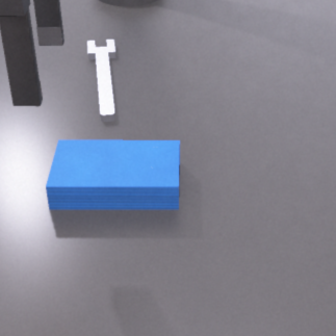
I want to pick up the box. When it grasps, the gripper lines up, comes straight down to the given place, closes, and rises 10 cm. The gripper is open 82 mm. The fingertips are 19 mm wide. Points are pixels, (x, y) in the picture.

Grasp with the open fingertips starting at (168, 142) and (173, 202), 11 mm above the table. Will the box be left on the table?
No
